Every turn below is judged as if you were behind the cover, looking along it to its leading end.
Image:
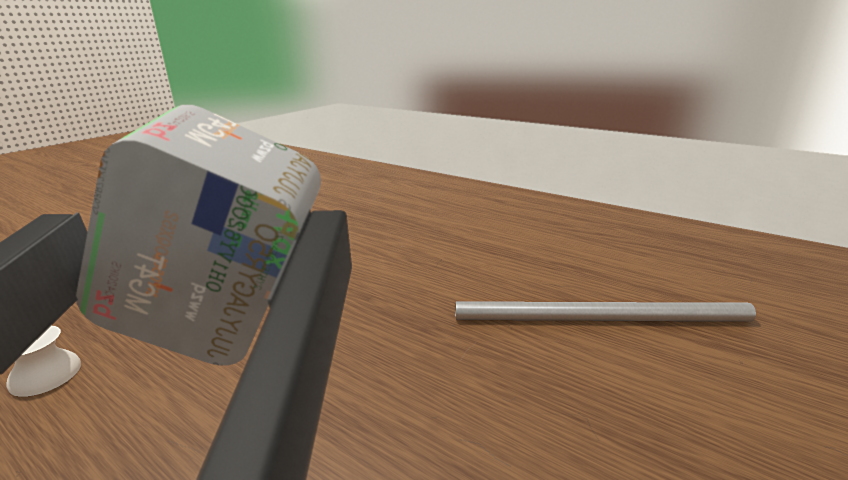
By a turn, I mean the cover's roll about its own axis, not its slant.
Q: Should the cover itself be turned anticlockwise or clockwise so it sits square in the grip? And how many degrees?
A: 28° anticlockwise

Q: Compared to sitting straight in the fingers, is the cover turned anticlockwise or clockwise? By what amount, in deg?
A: 28° clockwise
